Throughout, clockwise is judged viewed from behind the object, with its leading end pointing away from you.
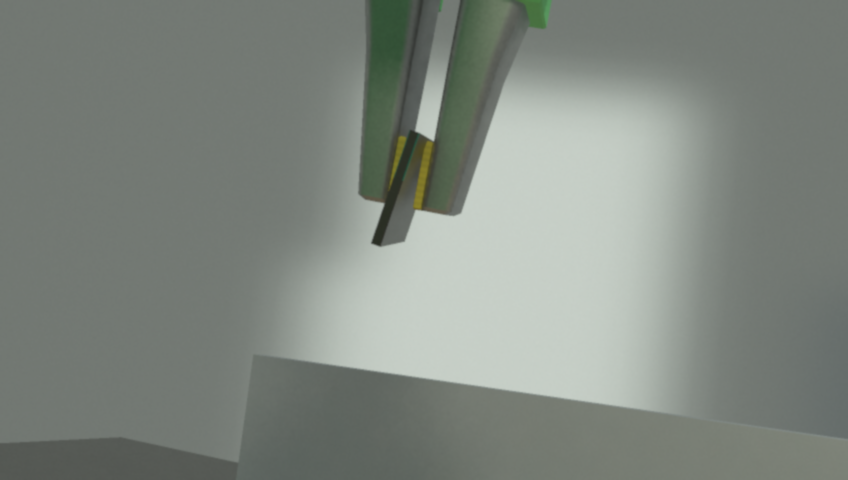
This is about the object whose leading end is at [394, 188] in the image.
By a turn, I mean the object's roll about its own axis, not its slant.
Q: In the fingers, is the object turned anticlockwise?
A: yes
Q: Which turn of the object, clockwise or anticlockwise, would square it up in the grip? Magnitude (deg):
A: clockwise, 9°
